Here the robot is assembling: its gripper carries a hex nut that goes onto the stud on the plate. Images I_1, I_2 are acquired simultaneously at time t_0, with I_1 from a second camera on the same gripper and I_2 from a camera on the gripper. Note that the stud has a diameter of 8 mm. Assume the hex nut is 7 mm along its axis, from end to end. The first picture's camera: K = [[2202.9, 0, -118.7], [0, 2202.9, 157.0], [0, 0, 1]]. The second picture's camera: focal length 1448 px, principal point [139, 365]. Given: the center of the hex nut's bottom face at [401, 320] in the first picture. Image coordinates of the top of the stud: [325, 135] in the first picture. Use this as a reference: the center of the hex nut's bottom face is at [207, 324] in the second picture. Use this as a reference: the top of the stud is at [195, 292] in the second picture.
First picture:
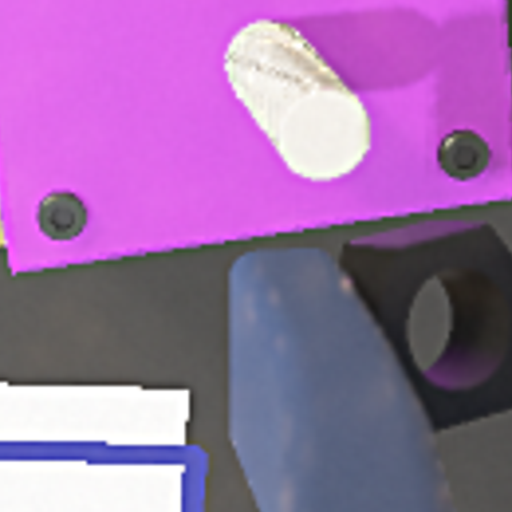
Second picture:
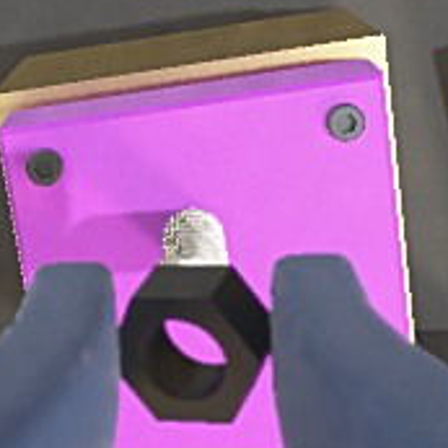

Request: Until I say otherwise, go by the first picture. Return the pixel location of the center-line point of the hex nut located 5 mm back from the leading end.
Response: [443, 325]
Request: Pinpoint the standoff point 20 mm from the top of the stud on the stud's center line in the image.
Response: [380, 205]
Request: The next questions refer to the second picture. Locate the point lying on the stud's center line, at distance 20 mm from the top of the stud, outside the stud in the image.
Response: [198, 344]
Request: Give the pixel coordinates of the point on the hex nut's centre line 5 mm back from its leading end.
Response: [188, 352]
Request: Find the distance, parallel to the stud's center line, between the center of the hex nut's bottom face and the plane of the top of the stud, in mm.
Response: 30.6 mm
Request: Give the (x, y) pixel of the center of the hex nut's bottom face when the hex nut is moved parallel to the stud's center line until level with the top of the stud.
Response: [202, 247]
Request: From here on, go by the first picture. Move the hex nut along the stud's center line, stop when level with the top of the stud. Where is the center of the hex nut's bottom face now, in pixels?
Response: [314, 195]
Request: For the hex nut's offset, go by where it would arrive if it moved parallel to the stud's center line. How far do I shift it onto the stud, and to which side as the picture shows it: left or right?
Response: 0.6 mm to the right
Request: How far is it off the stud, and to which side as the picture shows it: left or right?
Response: 0.6 mm to the left
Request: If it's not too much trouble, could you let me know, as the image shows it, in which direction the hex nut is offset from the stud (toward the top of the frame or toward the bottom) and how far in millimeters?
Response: Toward the bottom of the frame, 5.2 mm
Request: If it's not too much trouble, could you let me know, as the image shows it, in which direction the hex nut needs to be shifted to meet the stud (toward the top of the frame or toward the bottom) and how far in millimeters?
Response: Toward the top of the frame, 5.2 mm
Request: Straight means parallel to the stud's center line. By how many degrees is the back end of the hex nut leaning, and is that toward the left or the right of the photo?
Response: 20°, toward the right.
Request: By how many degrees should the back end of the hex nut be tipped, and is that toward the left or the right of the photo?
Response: 20°, toward the left.
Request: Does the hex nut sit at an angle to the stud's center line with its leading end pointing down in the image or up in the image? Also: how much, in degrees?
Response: 14 deg down
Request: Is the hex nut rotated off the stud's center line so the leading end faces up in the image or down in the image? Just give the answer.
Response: down
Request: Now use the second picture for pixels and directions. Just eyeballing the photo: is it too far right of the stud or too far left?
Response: It's too far right.
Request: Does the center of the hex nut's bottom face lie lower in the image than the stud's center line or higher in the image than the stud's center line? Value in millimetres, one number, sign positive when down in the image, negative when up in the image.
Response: -5.2
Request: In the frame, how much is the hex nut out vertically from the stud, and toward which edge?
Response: 5.2 mm, toward the top edge
